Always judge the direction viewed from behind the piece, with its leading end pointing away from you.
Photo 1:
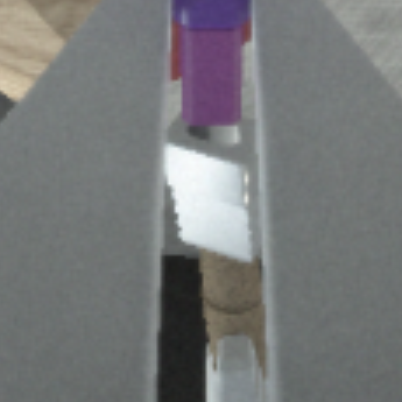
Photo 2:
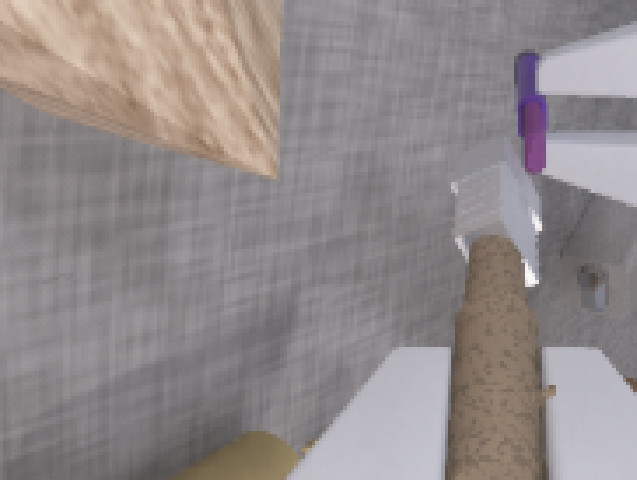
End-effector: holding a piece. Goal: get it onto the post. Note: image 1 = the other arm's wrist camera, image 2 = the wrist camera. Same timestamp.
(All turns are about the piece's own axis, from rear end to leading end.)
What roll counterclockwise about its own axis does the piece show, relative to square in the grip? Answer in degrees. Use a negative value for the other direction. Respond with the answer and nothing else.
27
